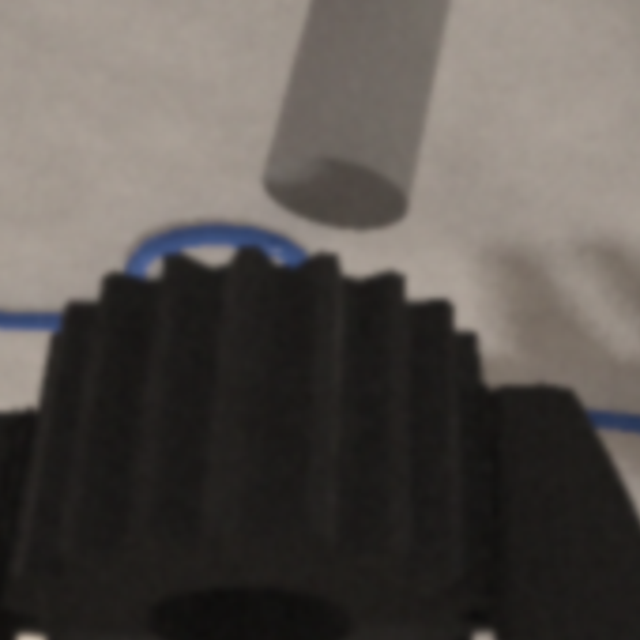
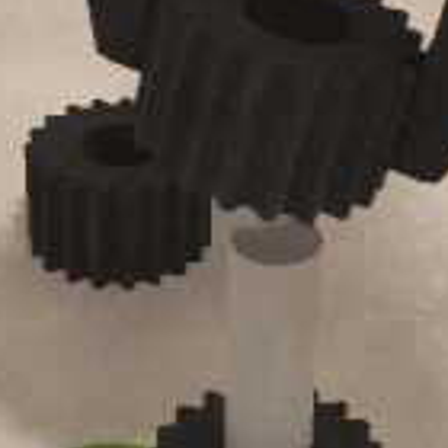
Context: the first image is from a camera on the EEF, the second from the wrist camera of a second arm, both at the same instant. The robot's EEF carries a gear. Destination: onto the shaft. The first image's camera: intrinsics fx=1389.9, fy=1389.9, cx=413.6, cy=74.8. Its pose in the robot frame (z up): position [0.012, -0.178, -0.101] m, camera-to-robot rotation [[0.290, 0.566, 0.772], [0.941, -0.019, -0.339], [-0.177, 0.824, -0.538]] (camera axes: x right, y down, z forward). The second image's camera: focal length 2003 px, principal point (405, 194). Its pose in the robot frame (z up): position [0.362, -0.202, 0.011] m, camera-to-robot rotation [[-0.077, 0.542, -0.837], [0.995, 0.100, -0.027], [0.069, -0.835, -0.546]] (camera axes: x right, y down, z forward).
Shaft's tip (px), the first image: (334, 194)
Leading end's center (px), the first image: (268, 362)
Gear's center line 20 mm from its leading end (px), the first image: (252, 590)
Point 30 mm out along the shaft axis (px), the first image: (258, 516)
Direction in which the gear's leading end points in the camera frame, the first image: [0.00, -0.77, 0.64]
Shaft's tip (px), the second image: (276, 238)
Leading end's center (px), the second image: (257, 150)
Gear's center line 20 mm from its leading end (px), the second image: (291, 31)
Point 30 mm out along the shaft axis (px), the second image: (283, 65)
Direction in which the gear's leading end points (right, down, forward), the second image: [-0.28, 0.83, 0.49]
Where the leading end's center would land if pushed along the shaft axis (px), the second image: (254, 241)
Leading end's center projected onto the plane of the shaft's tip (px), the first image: (308, 201)
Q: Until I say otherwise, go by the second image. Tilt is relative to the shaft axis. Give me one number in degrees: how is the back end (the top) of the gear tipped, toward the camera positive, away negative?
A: -2°
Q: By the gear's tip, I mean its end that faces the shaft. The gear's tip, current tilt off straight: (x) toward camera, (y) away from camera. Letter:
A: x
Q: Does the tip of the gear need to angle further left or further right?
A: Further right
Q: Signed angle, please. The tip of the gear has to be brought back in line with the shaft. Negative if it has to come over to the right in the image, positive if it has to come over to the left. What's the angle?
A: -12°
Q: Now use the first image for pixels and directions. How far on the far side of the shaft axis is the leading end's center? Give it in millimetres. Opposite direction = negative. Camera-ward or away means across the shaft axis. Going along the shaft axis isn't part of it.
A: 2.6
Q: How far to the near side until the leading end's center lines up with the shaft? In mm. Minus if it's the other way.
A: 2.6
